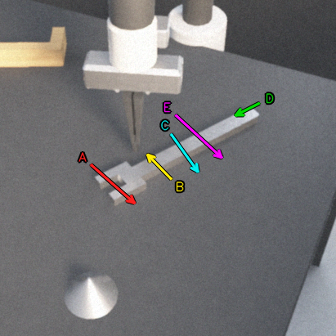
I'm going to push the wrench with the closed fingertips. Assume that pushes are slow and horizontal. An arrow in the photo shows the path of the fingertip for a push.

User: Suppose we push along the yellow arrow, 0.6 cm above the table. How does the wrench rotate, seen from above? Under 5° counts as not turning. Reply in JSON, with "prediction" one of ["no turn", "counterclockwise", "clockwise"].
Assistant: {"prediction": "clockwise"}
